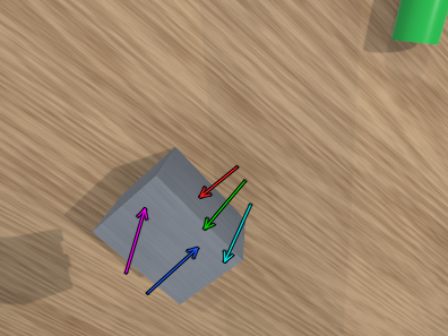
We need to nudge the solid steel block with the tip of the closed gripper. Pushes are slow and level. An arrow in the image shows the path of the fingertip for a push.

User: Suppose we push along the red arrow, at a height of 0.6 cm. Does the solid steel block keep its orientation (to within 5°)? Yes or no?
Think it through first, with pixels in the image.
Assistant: The push goes from [237, 167] to [200, 196].
In the image, it goes mostly left.
The center of mass is at [177, 225]. Projected to the push's height, it's at [183, 211].
The push's line passes through the center of mass.
Pushing left, through the center of mass, slides it with almost no turn.
Answer: Yes
